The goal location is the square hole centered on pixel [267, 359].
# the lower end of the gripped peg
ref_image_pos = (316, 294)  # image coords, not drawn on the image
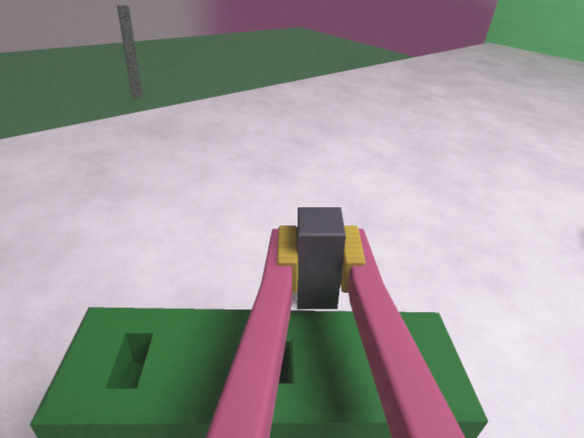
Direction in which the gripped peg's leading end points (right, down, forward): [0.00, 0.79, 0.62]

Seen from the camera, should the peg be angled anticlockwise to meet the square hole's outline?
Yes
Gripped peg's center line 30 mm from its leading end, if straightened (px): (327, 220)
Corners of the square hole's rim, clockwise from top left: (244, 339), (290, 339), (292, 381), (241, 381)

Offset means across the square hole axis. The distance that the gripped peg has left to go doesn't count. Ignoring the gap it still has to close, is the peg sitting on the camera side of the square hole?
No

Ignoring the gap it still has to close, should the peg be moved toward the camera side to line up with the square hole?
Yes

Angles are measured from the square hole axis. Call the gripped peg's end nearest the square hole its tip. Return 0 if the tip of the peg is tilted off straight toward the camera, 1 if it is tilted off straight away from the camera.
1

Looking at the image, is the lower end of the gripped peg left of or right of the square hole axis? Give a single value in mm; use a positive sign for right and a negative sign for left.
12.7

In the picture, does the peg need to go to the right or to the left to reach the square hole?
It needs to go to the left.
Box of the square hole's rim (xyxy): [241, 339, 292, 381]

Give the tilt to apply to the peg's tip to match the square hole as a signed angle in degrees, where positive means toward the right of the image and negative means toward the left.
-4°
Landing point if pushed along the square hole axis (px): (314, 305)
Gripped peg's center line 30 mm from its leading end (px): (320, 223)
